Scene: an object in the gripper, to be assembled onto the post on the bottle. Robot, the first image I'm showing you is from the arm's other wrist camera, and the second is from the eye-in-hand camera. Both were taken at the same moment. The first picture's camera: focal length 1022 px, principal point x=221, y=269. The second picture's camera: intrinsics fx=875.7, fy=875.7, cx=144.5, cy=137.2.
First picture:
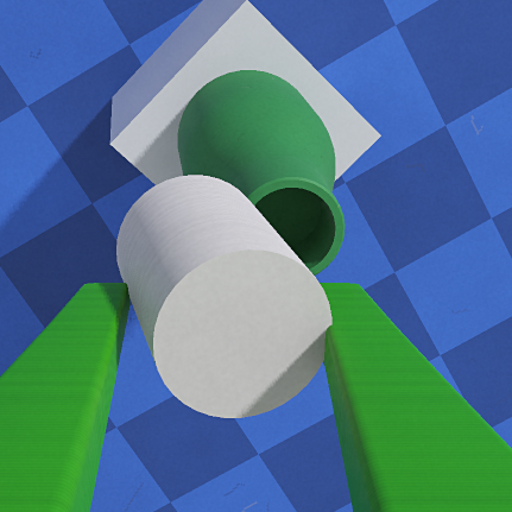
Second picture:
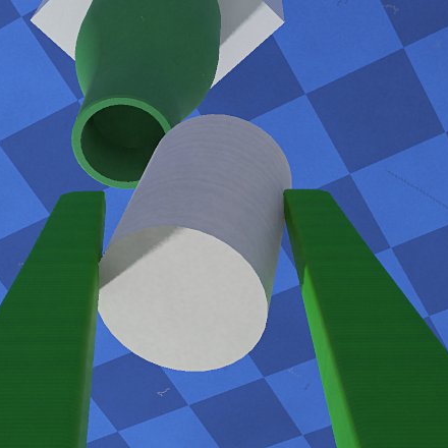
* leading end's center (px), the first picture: x=190, y=246
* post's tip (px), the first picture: x=289, y=231
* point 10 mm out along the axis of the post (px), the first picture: x=300, y=254
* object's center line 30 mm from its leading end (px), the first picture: x=241, y=331
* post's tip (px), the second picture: x=123, y=144
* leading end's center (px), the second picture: x=220, y=177
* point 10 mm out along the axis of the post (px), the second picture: x=116, y=174
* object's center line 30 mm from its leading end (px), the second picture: x=180, y=294
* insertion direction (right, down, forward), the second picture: [0.10, -0.46, 0.88]
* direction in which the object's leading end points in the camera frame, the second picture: [0.24, -0.44, 0.86]
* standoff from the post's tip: 8.1 mm
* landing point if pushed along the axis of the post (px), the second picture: x=221, y=152
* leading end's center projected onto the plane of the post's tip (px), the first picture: x=187, y=228
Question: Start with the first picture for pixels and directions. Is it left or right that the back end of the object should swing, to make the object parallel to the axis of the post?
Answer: left
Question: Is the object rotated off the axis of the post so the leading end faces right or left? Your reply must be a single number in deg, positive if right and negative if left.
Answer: -8
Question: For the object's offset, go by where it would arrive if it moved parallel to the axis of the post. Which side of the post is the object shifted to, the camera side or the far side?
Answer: The camera side, 5.7 mm.
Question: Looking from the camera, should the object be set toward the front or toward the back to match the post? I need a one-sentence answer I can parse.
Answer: It should be set toward the back.
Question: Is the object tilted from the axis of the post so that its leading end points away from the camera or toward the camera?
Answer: toward
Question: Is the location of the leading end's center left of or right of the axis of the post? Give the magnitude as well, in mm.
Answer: left, 14.8 mm
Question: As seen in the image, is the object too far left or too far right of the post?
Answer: Too far left
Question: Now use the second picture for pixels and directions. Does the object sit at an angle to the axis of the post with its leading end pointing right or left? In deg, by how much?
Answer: right, 8°
